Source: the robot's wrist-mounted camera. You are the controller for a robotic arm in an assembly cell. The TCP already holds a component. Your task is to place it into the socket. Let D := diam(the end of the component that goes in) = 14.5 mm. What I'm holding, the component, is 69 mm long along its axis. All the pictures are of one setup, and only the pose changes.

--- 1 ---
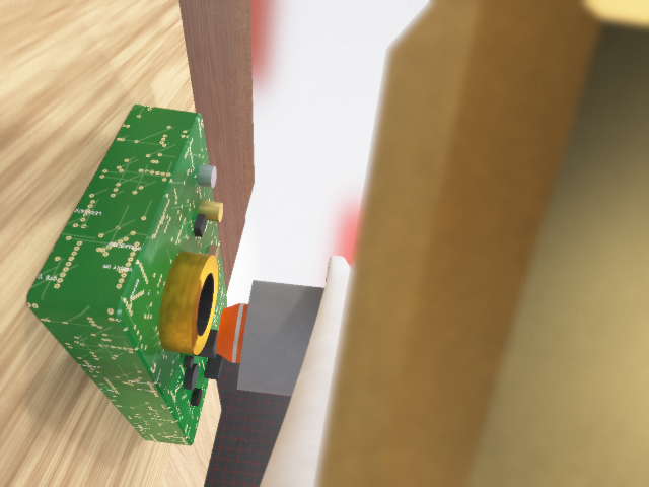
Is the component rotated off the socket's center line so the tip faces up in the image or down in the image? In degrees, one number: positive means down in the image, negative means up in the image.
1
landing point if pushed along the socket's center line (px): (201, 327)

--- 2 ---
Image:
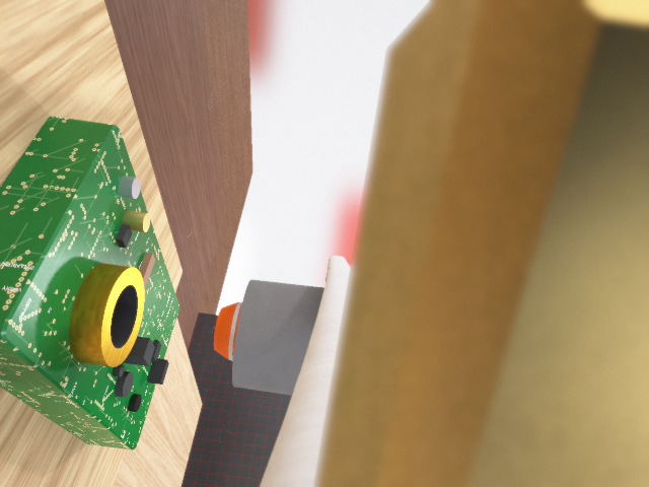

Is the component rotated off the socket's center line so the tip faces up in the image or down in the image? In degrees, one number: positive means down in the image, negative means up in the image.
0
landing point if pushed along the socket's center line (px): (125, 316)

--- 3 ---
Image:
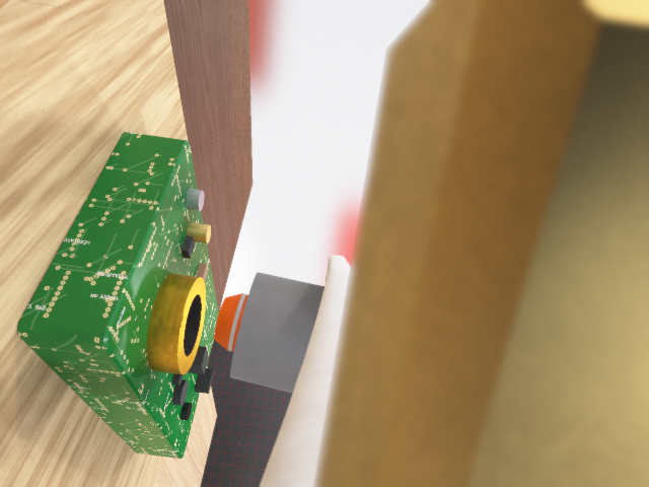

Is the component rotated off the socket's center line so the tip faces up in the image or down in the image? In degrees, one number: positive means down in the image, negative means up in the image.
-5
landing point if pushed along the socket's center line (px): (191, 314)

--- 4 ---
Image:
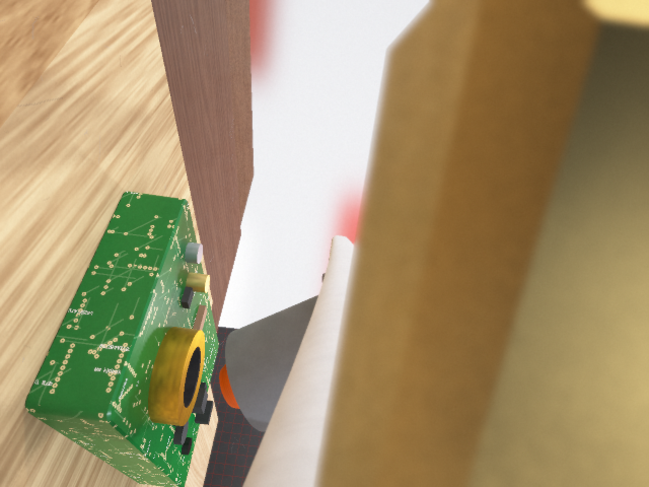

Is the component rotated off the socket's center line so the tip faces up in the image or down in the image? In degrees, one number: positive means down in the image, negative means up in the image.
25
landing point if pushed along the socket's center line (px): (189, 382)

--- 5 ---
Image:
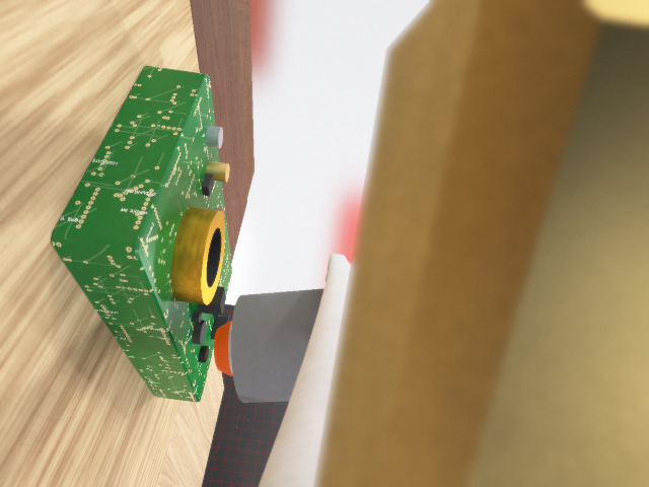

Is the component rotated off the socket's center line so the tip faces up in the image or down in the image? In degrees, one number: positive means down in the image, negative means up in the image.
11
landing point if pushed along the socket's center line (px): (199, 346)
